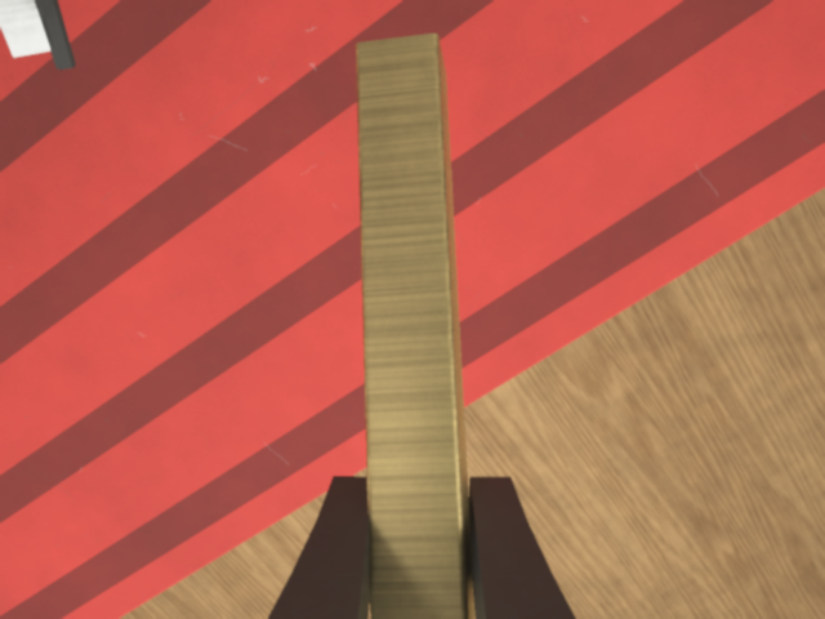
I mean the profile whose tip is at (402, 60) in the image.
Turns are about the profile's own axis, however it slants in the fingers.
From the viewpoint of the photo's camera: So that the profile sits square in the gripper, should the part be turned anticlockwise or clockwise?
Clockwise
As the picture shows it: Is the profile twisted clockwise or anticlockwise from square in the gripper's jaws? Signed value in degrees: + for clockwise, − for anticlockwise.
-8
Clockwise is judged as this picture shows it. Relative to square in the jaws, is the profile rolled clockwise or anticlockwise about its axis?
Anticlockwise
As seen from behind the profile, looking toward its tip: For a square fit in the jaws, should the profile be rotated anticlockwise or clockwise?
Clockwise
